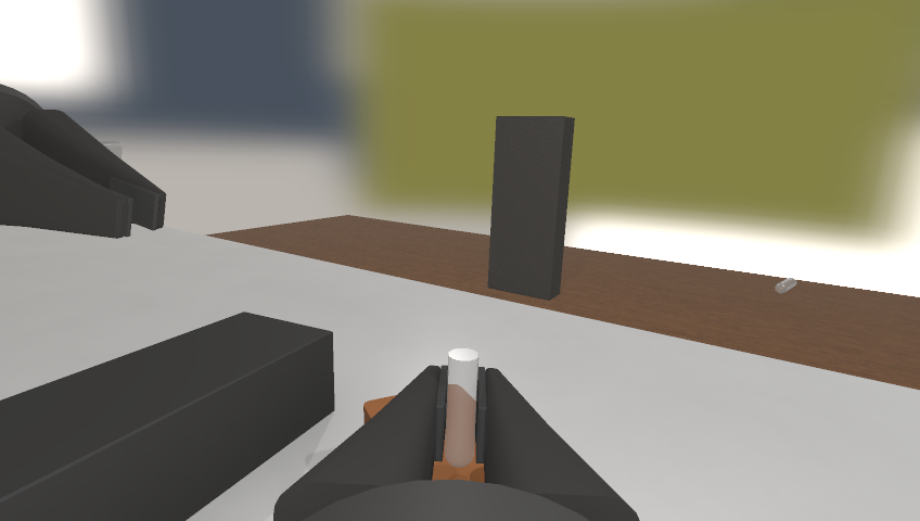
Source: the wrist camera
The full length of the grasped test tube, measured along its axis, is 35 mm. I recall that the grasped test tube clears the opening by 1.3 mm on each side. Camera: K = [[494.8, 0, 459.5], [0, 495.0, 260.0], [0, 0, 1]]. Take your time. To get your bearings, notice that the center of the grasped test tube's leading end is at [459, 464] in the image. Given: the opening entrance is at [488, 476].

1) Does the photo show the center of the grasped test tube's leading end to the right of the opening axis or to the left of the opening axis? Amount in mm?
Left, 8.9 mm
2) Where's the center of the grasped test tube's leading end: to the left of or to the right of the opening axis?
Left
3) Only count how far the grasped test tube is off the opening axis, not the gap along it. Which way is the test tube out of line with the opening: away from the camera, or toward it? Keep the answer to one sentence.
It is out of line away from the camera.
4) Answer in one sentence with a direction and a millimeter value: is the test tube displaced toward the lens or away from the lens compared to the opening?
It is displaced 1.6 mm away from the lens.
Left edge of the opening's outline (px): [469, 474]
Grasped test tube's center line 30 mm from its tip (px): [462, 371]
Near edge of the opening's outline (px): [488, 488]
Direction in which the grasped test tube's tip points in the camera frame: [-0.04, 0.97, 0.23]
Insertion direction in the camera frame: [-0.04, 0.97, 0.23]
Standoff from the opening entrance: 2.1 mm
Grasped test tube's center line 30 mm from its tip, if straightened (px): [462, 371]
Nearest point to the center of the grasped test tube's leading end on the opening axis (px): [489, 469]
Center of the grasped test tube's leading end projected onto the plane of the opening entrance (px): [458, 470]
